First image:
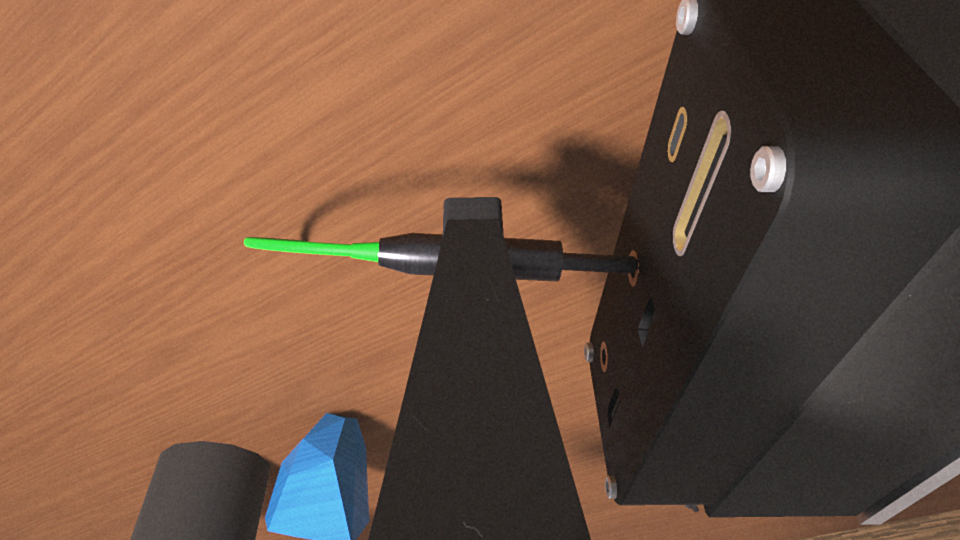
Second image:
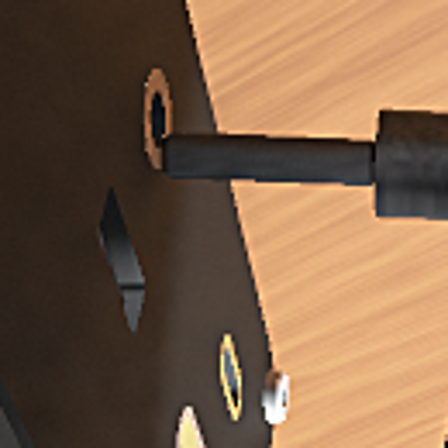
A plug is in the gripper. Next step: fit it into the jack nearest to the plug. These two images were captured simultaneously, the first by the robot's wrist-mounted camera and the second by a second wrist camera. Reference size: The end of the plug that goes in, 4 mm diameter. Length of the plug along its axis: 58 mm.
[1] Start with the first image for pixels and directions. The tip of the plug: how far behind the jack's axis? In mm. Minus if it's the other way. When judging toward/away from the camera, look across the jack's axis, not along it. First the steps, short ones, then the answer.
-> The first image: leading end at (635, 265), jack at (633, 268)
The second image: leading end at (163, 154), jack at (157, 119)
Let g be the gap along the axis, d the offset away from the first image's camera, and s the offset downward in the first image
s ≈ -0.7 mm
In the first image it looks -0.6 mm out along the axis: 0.96 g + 0.28 d = -0.6
In the second image it looks 3.0 mm across the axis (down is positive): -1.0 d + 0.06 s = 3.0
Solving: g = 0.3 mm, d = -3.0 mm
Answer: -3.0

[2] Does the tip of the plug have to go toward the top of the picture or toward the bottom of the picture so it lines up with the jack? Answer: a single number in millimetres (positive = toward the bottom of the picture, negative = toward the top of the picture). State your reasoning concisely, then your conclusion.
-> Leading end at (635, 265), jack at (633, 268)
Gap along the axis ≈ 0.2 mm
Pushed straight in, it lands at (636, 265)
Its miss has a component of 3.2 px toward the top of the picture
Scale that way ≈ 4.31 px/mm
Offset = 3.2 / 4.31 = 0.7 mm
Answer: 0.7

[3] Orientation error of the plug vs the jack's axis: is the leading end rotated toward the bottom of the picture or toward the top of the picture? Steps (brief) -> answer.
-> Leading end at (635, 265)
50 mm back along its center line: (416, 253)
If it were straight, that would be at (417, 264)
The difference has a component of 10.5 px toward the top of the picture
At about 4.45 px/mm, that's 10.5 / 4.45 = 2.4 mm
Its back end leans asin(2.4 / 50) = 3° that way, so its leading end points toward the bottom of the picture
Answer: Down

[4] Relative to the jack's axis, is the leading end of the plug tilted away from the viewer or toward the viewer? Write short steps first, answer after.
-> If it were straight, the plug would be seen about 74° from end-on
It's seen about 71° from end-on
Its back end leans 74 - 71 = 3° toward the viewer, so its leading end points away from the viewer
Answer: Away
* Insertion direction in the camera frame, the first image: [1.00, 0.00, 0.03]
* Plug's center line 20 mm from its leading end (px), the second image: (402, 164)
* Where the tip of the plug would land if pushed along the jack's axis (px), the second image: (161, 154)

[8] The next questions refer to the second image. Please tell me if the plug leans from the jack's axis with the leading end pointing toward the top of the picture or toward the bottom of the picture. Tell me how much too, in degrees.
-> Up, 2 degrees

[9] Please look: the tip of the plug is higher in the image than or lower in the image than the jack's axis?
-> Lower
